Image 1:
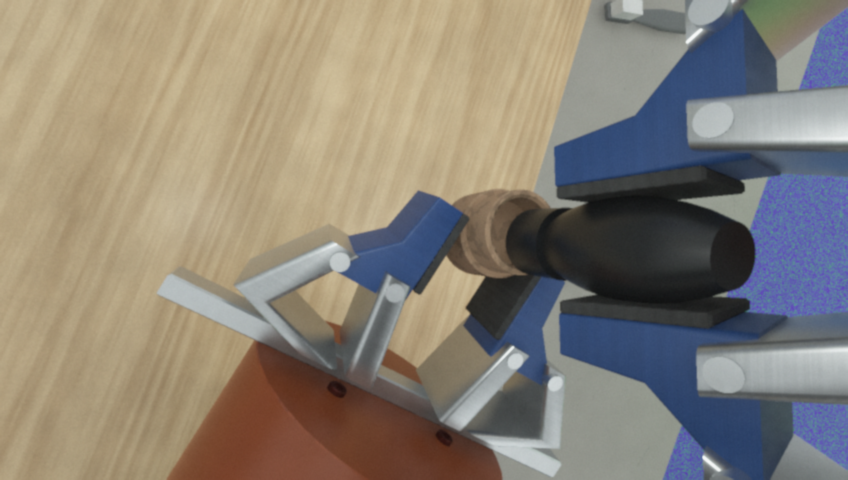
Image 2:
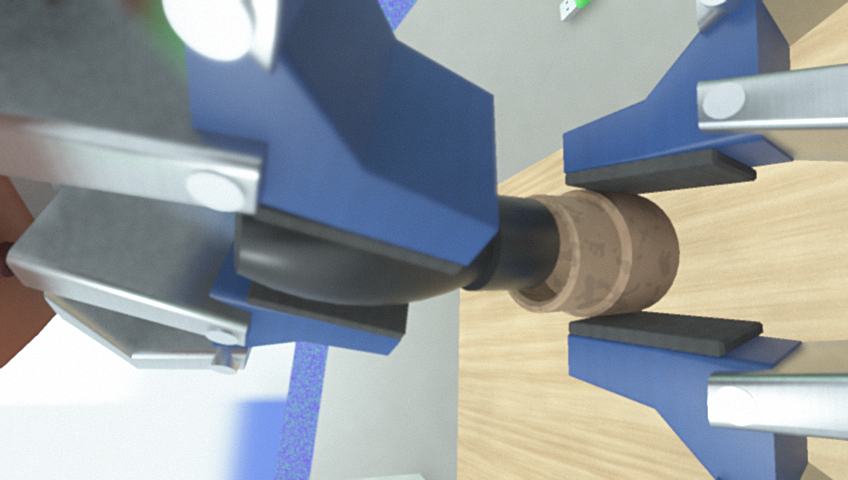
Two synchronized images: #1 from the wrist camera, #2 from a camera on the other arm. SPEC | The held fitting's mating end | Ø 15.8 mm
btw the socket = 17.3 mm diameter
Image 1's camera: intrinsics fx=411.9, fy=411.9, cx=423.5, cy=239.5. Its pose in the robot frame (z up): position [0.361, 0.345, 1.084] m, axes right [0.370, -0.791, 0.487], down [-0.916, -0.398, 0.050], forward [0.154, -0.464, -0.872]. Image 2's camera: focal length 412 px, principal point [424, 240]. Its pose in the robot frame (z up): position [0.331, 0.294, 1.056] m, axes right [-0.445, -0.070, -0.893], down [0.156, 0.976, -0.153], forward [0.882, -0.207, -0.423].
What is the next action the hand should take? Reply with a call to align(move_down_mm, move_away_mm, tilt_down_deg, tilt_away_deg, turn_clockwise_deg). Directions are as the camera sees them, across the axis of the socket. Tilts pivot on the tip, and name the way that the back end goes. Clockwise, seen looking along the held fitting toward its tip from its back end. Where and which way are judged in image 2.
align(1.7, 1.8, 2, 2, 0)
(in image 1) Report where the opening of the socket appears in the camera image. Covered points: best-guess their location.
[523, 232]
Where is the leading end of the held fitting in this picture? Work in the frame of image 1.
[531, 241]
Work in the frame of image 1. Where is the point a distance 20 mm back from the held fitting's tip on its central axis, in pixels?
[593, 246]
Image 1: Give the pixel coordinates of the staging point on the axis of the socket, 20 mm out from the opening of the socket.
[581, 229]
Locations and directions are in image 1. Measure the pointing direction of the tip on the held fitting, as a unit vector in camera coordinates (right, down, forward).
[-0.36, -0.04, 0.93]
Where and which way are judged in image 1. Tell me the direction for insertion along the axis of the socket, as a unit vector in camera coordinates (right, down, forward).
[-0.36, 0.01, 0.93]
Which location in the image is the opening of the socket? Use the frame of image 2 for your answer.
[531, 253]
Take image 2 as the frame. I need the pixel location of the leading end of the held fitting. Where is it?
[526, 243]
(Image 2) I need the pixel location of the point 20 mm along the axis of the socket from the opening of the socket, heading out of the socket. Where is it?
[433, 254]
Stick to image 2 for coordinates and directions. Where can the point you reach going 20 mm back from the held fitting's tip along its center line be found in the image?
[426, 240]
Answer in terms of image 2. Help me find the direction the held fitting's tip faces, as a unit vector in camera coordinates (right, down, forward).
[0.87, 0.03, 0.48]
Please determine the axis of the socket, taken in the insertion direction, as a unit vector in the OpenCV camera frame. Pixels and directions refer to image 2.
[0.89, 0.01, 0.45]
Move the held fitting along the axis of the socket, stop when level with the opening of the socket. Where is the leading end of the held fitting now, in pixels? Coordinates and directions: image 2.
[538, 243]
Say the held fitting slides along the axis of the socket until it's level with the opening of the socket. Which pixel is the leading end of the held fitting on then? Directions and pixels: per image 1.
[525, 241]
